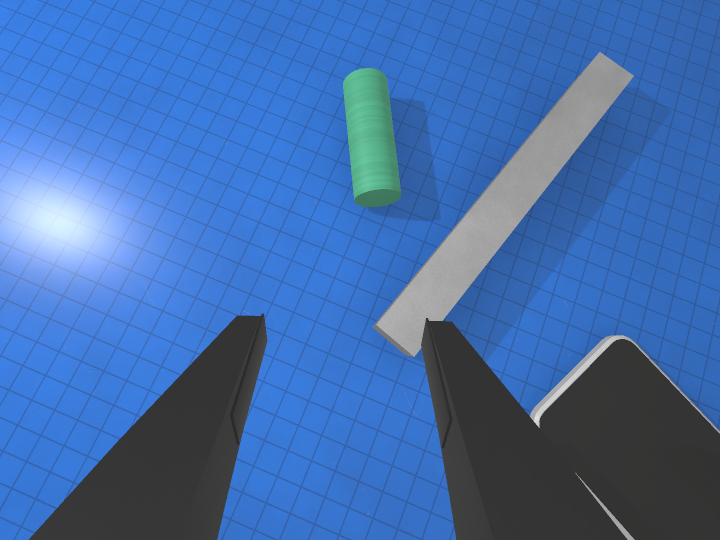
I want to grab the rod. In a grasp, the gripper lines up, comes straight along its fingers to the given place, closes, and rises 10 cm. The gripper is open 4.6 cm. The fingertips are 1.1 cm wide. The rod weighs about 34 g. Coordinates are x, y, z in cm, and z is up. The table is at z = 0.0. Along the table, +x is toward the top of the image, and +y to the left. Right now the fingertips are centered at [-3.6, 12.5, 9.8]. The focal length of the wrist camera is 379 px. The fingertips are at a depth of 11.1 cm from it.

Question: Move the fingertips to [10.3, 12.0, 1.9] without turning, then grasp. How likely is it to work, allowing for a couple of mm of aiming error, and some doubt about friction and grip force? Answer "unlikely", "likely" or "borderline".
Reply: likely
